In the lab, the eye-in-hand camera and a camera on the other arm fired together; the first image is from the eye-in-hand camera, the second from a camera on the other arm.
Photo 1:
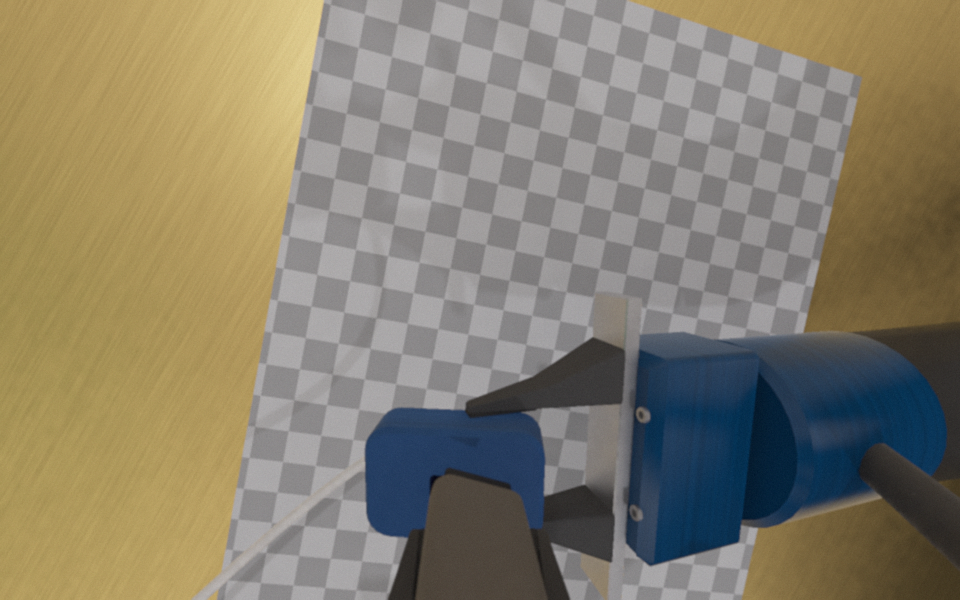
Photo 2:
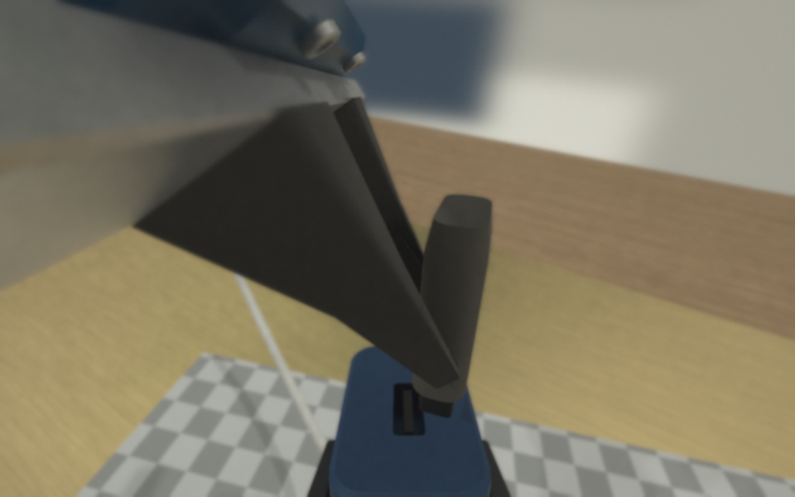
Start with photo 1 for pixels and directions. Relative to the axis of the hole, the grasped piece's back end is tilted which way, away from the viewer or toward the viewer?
toward
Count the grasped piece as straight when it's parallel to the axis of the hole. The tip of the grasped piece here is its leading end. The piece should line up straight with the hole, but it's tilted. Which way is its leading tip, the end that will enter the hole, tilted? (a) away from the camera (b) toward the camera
a
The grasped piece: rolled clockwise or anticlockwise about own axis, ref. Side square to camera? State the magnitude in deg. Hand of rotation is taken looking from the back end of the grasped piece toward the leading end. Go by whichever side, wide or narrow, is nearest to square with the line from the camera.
clockwise, 20°
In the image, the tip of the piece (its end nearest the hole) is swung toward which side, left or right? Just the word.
left
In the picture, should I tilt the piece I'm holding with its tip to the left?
No
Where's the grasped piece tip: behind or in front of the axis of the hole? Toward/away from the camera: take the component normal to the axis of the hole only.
in front
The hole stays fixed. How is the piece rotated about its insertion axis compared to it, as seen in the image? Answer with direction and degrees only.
clockwise 16 degrees
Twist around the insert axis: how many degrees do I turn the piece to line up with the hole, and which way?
16°, counterclockwise
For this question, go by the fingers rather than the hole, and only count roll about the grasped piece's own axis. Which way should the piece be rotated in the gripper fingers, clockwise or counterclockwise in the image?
Counterclockwise
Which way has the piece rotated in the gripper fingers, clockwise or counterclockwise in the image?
Clockwise
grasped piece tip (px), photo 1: (475, 487)
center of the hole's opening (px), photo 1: (460, 489)
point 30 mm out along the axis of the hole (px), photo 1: (445, 568)
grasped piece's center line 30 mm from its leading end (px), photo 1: (480, 572)
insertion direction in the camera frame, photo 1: [0.07, -0.14, 0.99]
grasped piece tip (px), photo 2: (441, 385)
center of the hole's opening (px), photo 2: (408, 406)
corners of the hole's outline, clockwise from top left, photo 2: (393, 383), (421, 383), (425, 435), (392, 435)
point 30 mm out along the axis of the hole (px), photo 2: (409, 303)
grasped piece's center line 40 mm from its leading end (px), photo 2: (462, 228)
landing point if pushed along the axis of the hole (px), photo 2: (439, 422)
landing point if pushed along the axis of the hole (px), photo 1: (478, 465)
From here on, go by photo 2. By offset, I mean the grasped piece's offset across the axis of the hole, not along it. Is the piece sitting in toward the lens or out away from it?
in
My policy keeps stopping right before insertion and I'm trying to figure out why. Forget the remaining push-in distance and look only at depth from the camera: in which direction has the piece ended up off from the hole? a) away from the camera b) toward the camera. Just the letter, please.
b
